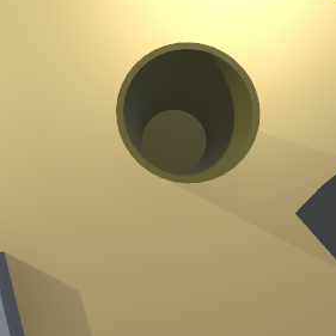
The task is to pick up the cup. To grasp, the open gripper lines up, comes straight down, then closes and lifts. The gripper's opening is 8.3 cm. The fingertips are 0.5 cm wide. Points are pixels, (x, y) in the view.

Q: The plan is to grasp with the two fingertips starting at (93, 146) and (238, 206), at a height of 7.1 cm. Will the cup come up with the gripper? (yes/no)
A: no
